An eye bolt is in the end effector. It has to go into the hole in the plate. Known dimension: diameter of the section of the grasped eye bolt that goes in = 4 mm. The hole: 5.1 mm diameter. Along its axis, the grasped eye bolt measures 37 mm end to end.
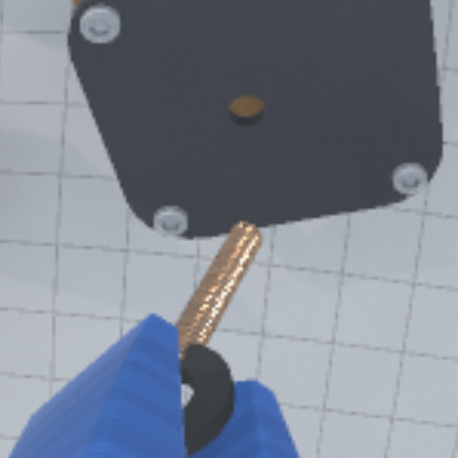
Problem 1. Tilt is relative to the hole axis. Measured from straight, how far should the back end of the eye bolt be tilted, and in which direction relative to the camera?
7°, away from the camera
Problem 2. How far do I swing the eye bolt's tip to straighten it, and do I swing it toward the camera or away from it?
7°, toward the camera
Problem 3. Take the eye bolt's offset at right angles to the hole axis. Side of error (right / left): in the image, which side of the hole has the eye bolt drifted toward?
Left
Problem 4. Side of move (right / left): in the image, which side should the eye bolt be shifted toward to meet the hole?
Right
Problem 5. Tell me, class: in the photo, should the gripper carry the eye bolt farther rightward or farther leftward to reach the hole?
It should carry it farther rightward.
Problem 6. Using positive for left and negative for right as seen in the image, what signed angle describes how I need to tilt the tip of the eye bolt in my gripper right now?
21°
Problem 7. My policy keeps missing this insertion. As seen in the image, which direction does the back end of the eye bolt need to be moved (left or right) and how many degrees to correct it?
Right, 21 degrees
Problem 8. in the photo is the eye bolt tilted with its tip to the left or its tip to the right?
right
